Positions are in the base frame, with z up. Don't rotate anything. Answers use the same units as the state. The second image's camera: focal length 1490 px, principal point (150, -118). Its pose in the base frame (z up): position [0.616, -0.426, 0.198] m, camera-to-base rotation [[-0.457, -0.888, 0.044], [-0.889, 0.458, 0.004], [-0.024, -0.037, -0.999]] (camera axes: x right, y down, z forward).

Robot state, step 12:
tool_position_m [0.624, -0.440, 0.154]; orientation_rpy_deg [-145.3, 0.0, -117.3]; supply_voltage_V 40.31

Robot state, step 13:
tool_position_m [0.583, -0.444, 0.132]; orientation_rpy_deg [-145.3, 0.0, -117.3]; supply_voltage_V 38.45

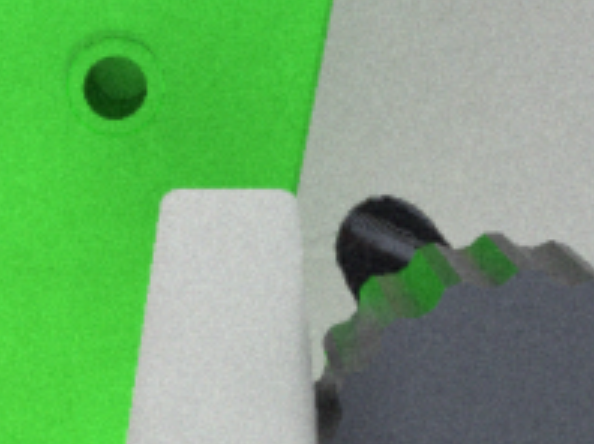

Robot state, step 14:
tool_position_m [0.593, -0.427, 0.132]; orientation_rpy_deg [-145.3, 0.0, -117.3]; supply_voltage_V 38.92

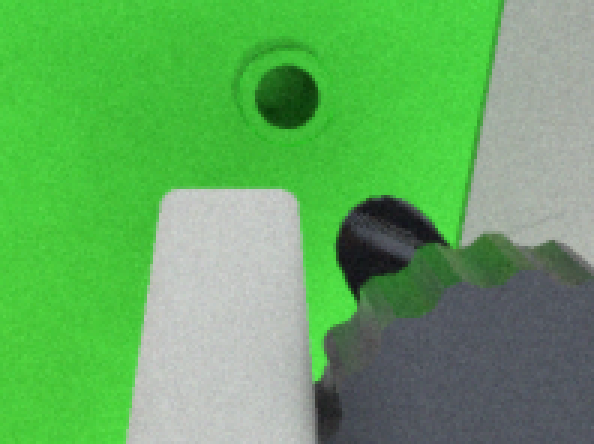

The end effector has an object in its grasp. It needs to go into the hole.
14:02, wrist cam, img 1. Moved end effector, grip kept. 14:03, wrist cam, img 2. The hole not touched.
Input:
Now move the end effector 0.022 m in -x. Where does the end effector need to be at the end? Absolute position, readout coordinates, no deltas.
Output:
[0.571, -0.427, 0.132]
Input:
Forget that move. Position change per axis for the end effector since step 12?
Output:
[-0.031, 0.013, -0.022]
